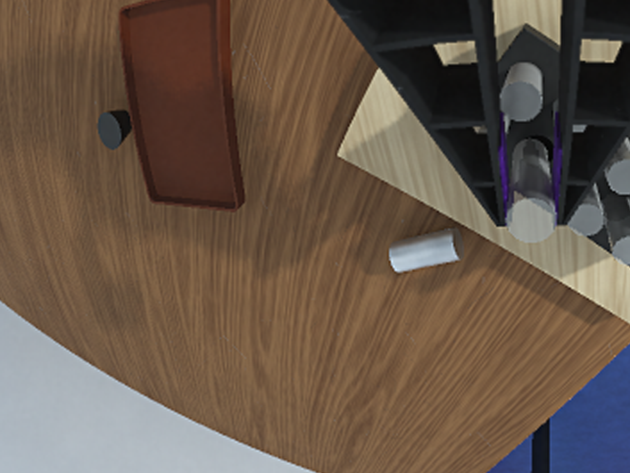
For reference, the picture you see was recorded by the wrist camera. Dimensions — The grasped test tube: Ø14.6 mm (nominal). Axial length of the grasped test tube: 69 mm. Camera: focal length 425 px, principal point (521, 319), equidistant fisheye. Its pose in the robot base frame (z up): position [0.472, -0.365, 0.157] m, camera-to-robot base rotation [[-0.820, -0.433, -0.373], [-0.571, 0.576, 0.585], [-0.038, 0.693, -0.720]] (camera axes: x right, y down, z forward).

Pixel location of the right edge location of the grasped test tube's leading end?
(545, 154)

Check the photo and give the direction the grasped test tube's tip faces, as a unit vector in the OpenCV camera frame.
[0.01, -0.63, 0.78]

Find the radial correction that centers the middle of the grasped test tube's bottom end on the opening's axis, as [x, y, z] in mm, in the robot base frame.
[-3.3, -0.6, 0.0]

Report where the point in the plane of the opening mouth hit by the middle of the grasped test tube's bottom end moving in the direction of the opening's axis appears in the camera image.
(530, 148)

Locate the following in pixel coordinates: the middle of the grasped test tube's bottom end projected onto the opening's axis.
(537, 157)

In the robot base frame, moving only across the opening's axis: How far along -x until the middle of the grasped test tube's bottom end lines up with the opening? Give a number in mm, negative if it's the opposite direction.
+3

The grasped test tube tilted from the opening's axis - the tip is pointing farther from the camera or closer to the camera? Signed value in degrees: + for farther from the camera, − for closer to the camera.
+5

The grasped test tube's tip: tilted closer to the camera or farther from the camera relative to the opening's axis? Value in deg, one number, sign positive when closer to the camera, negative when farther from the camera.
-5

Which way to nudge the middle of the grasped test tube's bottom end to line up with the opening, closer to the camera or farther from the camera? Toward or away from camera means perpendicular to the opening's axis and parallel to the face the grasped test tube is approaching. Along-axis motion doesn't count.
Farther

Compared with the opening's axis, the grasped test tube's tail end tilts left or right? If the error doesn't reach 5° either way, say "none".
none

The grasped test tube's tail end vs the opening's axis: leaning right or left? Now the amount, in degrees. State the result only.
Right, 1°

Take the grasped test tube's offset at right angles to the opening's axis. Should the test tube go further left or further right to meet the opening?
right

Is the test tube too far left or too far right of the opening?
left

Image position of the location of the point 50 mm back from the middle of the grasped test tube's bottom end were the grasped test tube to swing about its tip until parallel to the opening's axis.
(527, 208)

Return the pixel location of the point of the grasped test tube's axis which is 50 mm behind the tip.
(530, 196)

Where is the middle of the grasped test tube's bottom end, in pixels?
(530, 153)

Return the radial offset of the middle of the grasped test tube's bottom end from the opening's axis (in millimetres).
3 mm
